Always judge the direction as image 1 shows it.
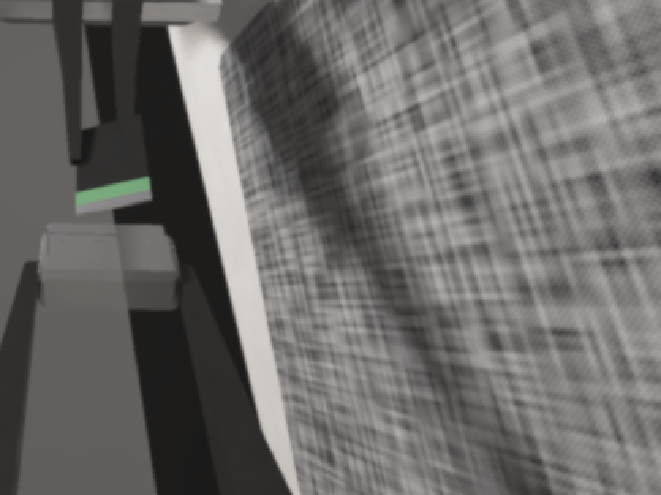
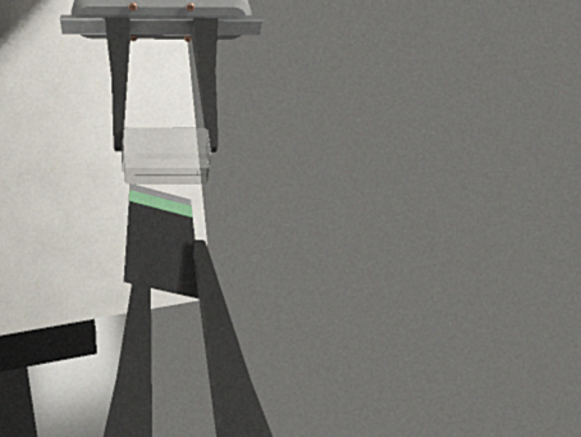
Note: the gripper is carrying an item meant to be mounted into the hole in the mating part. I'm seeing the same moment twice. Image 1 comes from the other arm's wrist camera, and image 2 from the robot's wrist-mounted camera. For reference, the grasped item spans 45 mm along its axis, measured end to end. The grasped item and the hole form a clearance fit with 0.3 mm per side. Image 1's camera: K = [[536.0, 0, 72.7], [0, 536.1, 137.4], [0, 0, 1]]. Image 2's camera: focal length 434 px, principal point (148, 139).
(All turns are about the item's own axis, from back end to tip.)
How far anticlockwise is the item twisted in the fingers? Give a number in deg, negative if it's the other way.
+19

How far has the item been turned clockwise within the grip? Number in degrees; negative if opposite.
-19

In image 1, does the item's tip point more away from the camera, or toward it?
Toward
